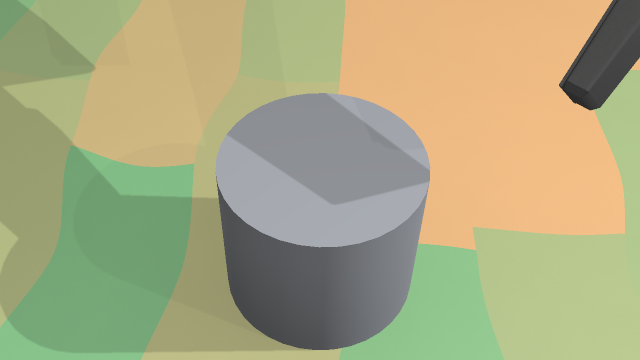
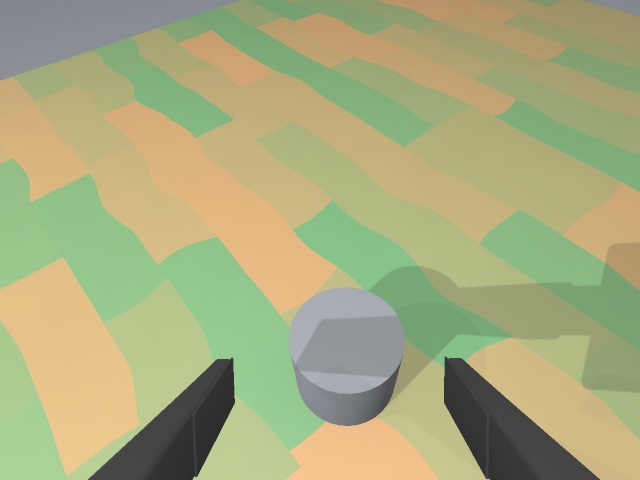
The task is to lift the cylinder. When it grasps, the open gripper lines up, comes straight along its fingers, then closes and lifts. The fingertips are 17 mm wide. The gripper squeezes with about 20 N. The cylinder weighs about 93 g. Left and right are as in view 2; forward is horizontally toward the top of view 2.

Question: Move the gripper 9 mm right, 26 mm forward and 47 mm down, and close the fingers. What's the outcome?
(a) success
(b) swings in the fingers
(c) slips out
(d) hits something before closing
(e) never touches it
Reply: a

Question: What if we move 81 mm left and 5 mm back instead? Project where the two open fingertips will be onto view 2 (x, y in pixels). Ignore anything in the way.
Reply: (11, 398) and (218, 398)

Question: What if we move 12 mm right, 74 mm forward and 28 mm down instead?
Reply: (285, 263) and (429, 261)

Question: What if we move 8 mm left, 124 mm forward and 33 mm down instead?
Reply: (258, 205) and (380, 203)

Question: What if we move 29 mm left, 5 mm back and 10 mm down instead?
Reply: (162, 405) and (364, 405)

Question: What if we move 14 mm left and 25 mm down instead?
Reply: (212, 404) and (397, 403)

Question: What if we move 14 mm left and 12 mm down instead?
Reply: (205, 393) and (401, 392)

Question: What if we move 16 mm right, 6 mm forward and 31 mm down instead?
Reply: (287, 393) and (465, 392)
